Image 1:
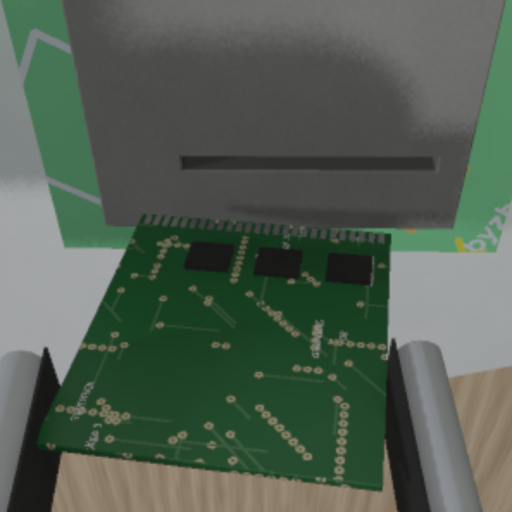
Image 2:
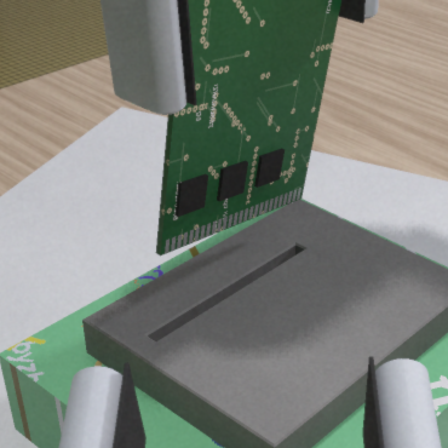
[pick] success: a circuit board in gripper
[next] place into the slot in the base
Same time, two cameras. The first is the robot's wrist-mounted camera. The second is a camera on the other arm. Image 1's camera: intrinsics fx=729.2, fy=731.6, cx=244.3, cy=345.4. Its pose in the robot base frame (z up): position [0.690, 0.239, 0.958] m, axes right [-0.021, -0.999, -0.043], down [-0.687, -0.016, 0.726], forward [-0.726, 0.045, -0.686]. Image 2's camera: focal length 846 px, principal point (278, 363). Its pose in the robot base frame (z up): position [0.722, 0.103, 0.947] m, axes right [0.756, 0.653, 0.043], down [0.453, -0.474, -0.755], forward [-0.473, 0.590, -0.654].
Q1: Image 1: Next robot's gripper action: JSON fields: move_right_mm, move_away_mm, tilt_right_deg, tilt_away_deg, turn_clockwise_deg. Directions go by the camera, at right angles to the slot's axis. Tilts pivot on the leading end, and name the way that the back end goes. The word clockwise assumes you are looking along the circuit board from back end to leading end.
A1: {"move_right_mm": 9.5, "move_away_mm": -7.7, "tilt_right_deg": 7, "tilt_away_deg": 3, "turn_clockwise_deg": 0}
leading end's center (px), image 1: (264, 226)
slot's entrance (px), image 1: (308, 164)
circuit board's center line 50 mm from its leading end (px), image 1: (221, 395)
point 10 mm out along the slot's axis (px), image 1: (309, 191)
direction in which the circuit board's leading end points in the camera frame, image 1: [0.16, -0.68, 0.72]
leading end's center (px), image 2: (234, 224)
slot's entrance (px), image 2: (231, 288)
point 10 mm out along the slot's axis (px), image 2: (231, 255)
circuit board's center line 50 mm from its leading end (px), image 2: (264, 27)
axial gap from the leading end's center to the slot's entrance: 11.5 mm
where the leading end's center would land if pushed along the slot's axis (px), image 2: (234, 261)
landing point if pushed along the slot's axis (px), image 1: (265, 194)
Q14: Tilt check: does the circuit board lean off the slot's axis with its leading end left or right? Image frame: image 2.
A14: left
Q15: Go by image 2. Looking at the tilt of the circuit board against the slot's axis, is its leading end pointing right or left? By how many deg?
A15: left, 7°
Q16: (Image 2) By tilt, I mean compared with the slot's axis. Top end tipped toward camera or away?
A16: away
